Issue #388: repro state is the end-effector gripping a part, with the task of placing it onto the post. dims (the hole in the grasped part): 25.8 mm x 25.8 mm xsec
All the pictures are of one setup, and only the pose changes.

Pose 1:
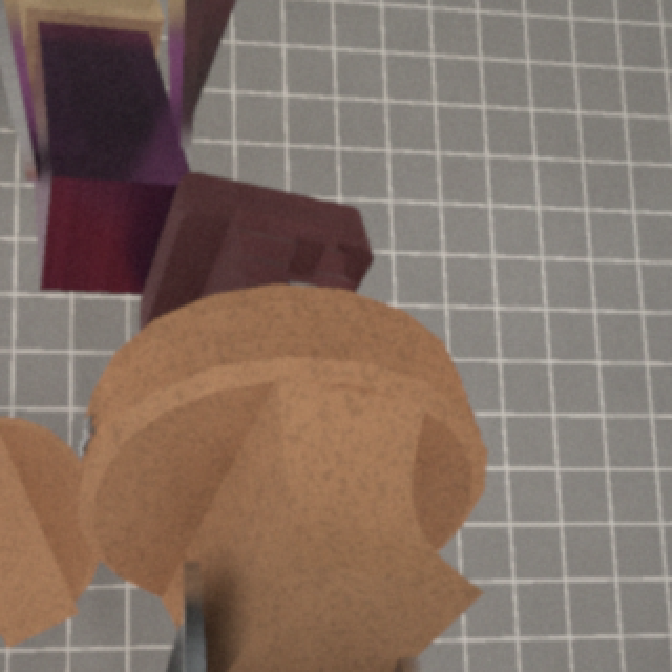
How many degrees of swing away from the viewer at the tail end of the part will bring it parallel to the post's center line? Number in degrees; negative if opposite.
2
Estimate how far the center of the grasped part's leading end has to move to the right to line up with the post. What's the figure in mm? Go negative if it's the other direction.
-22
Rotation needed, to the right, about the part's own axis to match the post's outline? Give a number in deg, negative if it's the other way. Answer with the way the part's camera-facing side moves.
-5
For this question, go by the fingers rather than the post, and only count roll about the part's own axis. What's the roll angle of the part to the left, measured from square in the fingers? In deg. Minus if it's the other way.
-16
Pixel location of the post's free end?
(114, 240)

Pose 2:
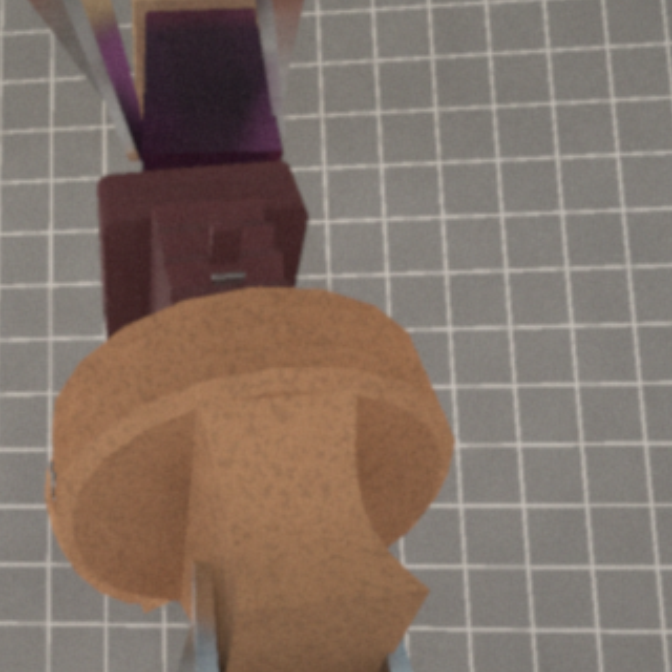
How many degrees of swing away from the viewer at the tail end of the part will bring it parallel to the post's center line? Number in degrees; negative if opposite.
-5
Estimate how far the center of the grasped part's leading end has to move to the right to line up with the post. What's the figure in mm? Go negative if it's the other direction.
4
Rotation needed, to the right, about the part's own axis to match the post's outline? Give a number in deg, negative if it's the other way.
-1
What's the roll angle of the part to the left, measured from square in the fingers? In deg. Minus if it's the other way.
-2
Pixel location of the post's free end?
(210, 211)

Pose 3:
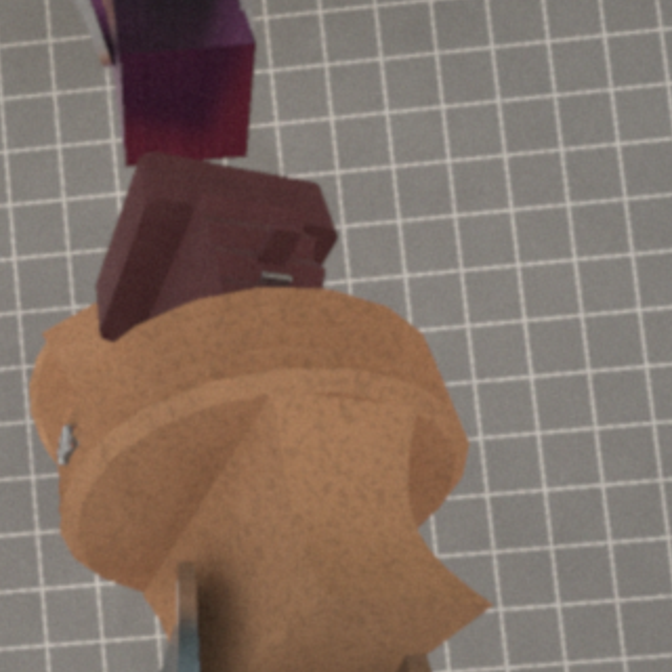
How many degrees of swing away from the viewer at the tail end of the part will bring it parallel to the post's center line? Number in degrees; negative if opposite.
0
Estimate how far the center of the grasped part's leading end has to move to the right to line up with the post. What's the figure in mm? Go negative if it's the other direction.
2
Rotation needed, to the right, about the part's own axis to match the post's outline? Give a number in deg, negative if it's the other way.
-18
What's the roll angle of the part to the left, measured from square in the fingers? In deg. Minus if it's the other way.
-18
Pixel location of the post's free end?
(187, 108)

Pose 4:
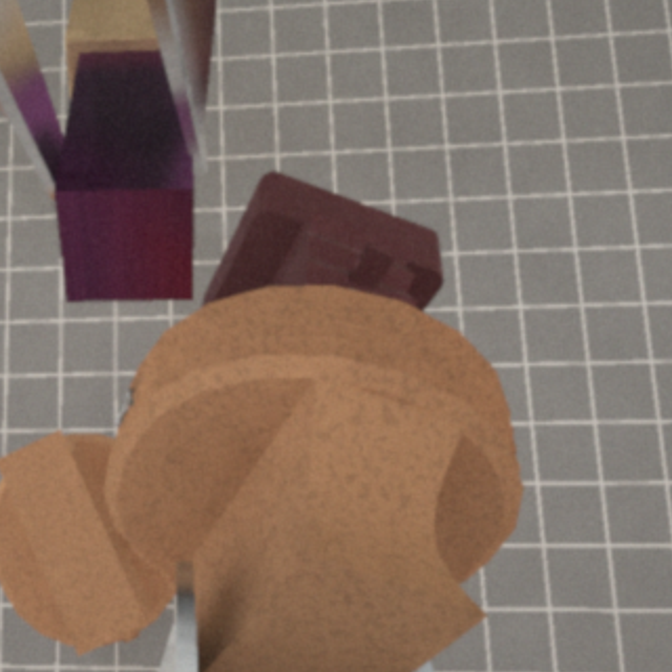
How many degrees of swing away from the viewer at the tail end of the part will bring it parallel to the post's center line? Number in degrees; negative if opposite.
0
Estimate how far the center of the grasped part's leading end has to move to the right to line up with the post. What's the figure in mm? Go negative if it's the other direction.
-34
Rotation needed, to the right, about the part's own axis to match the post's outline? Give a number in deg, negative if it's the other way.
-19
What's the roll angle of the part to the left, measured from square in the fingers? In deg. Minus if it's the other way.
-19
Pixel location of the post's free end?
(126, 248)

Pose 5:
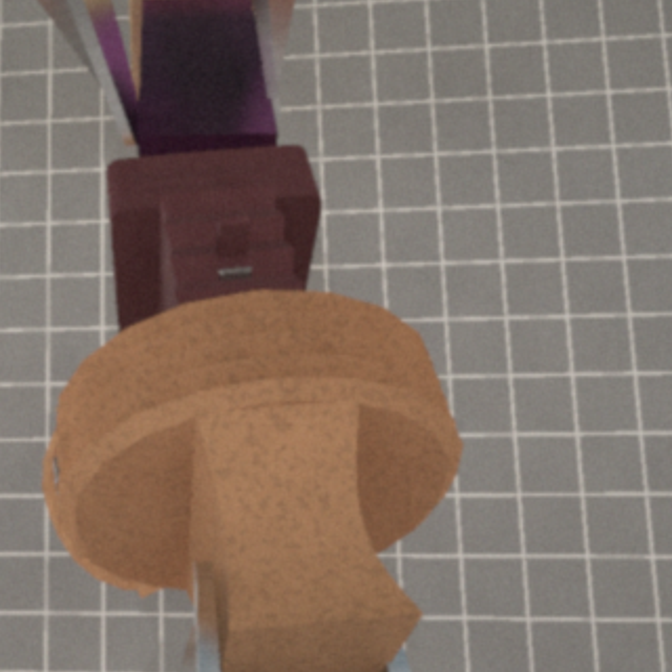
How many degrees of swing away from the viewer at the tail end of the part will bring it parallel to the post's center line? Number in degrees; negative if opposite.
-9
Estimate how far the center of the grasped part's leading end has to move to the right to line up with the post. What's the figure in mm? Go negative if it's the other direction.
1
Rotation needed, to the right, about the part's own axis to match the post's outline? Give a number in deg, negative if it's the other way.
0
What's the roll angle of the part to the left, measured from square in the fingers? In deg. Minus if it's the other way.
0
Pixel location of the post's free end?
(205, 194)

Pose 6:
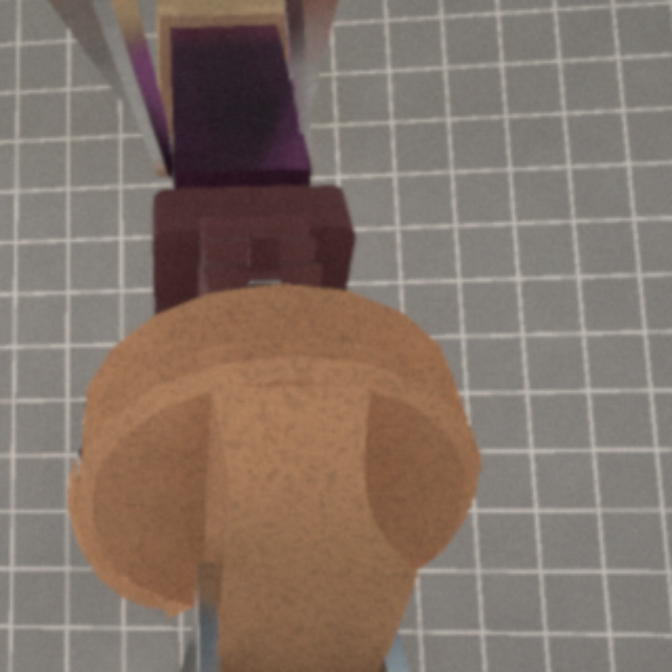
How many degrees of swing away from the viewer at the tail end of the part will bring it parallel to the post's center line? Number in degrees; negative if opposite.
0
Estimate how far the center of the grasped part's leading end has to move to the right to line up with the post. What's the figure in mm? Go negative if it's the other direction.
0
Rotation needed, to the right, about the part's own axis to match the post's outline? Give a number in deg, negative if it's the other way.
0
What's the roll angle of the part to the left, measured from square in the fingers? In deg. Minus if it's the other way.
0
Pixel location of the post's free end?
(239, 226)

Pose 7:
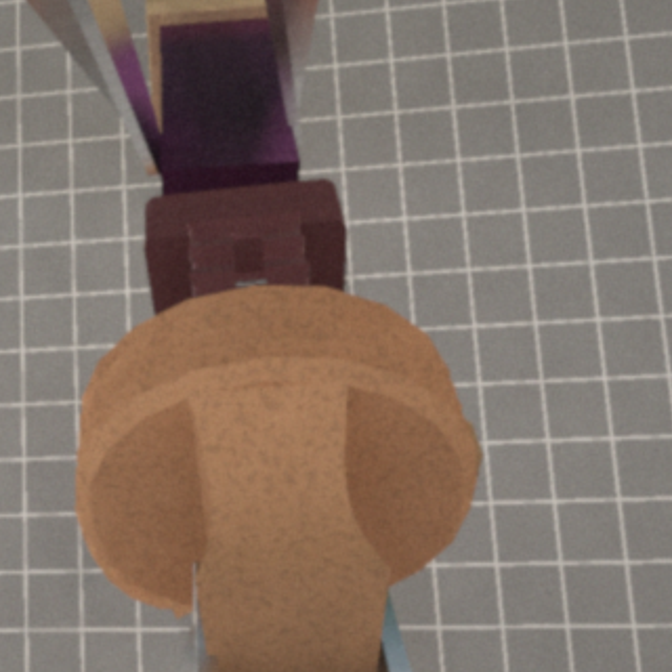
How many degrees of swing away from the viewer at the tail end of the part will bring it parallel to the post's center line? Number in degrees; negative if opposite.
0
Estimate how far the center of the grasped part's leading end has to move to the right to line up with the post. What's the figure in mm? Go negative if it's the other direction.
-2
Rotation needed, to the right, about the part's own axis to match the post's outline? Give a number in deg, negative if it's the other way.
3
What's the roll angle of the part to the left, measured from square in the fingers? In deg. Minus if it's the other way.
6
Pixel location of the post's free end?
(229, 222)

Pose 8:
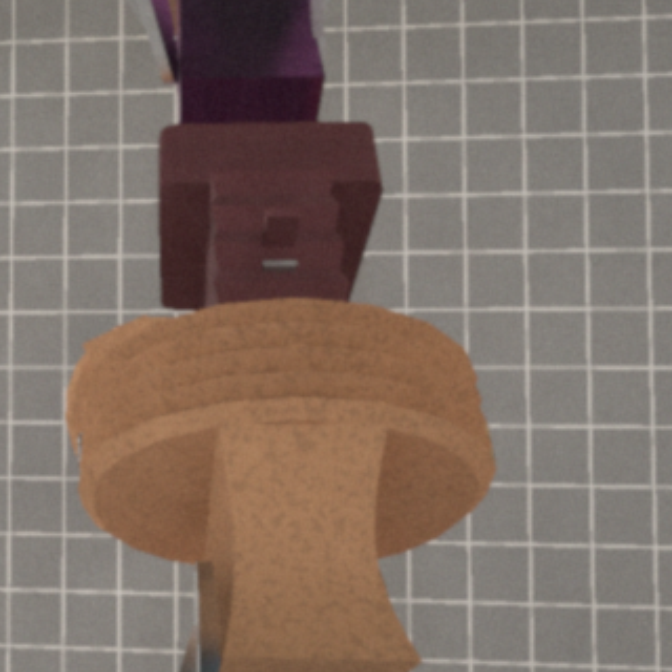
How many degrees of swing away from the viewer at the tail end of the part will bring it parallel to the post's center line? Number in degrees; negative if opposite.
-8
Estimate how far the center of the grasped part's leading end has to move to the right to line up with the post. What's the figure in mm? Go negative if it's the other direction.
-1
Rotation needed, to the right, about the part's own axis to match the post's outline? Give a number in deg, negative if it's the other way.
1
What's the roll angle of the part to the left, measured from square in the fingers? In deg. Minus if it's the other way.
0
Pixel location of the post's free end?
(247, 137)
